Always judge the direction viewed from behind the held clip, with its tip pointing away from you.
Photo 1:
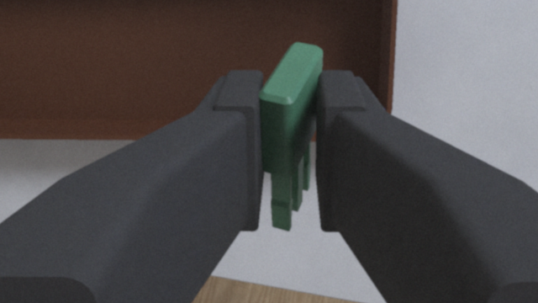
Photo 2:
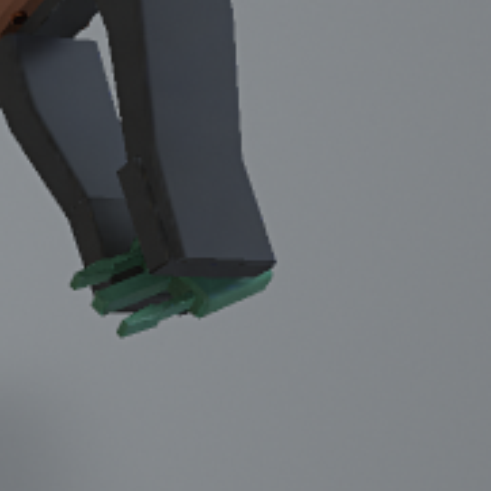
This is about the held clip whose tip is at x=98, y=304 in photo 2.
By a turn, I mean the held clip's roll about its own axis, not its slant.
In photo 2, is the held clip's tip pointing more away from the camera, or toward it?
Toward
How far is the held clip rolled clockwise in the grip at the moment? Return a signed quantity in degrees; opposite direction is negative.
20
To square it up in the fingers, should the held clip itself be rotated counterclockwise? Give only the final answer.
Yes
